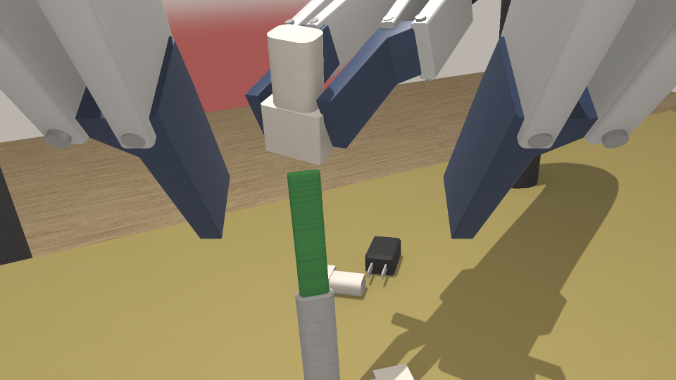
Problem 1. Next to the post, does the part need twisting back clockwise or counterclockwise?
counterclockwise
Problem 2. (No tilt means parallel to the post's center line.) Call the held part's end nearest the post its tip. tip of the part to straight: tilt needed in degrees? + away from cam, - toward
-17°
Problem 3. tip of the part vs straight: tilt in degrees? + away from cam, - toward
+17°
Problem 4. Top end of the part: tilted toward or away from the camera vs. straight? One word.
toward
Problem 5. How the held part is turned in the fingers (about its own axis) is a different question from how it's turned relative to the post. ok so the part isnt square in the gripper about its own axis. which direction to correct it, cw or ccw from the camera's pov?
cw
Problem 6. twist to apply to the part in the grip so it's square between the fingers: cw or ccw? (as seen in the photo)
cw
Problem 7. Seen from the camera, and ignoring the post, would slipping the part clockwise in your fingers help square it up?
Yes
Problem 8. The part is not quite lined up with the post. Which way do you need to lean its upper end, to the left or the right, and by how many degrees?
To the left, 2°
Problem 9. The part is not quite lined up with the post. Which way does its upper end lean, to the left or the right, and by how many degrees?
To the right, 2°
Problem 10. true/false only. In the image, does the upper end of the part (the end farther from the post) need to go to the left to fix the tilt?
true
